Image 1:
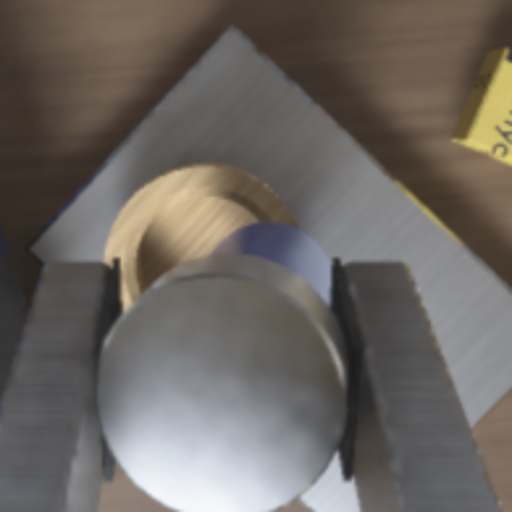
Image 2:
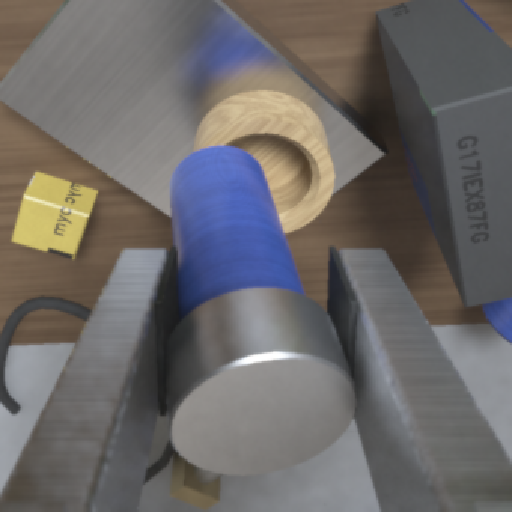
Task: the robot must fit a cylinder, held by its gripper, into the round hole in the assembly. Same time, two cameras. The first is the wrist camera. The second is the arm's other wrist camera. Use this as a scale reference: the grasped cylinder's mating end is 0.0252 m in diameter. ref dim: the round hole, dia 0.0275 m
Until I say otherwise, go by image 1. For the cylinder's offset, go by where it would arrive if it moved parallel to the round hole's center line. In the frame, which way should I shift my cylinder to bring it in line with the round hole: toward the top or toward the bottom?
top
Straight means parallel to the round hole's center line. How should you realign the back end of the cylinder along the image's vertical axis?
Tilt it up
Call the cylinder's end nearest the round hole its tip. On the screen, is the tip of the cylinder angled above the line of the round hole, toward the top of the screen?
Yes
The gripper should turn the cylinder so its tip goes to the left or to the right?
So the tip goes to the left.
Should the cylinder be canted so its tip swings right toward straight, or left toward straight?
Left
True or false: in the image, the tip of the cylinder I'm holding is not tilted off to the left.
True
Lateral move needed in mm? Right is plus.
-12.1 mm
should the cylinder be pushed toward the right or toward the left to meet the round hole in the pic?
toward the left
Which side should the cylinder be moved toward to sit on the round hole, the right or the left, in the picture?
left
